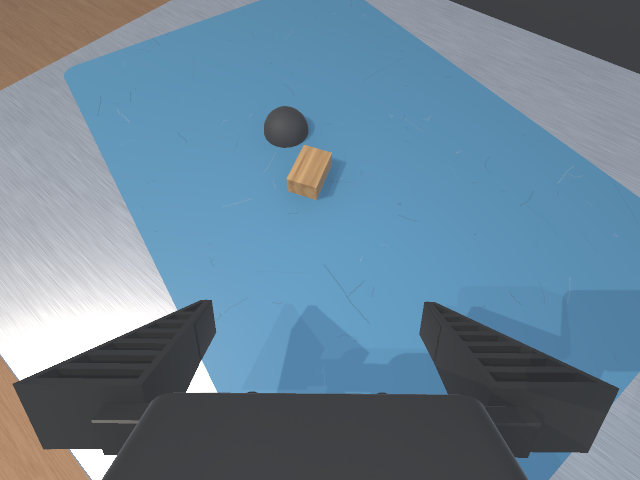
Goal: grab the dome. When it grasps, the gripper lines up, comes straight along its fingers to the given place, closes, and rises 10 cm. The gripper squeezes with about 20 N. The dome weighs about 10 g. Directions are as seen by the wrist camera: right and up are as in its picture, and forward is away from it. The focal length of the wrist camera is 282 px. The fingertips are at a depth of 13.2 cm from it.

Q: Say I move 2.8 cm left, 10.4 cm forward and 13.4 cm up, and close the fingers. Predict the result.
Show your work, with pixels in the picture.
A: Open fingertips: [227, 123] and [343, 124]
Their height above the table: 1.5 cm
Way in: clear.
The fingers overlap it by 0.4 cm from their tips.
They meet a corner or a slope.
That's too steep for friction to hold.
Answer: It slips out as the fingers close.

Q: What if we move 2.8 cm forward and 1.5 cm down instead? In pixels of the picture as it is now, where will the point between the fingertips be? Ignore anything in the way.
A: [318, 331]

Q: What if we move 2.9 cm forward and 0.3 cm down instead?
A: [318, 309]

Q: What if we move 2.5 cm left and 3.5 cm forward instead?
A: [276, 301]

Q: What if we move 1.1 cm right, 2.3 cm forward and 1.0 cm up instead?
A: [338, 287]

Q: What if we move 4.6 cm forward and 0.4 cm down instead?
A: [318, 302]

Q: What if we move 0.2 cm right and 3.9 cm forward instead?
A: [322, 299]
